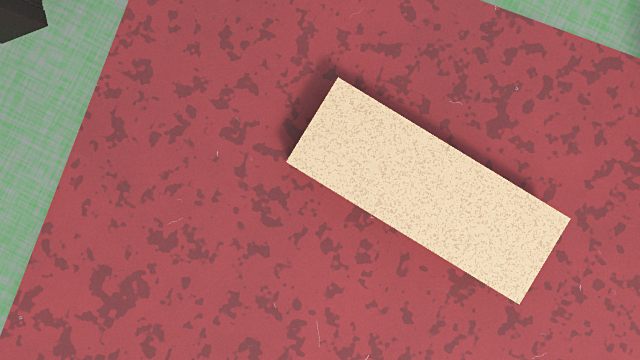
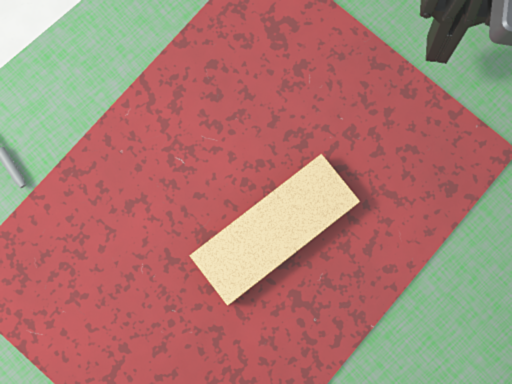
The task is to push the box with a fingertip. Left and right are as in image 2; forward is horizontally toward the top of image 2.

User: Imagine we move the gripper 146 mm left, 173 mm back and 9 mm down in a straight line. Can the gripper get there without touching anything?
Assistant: Yes
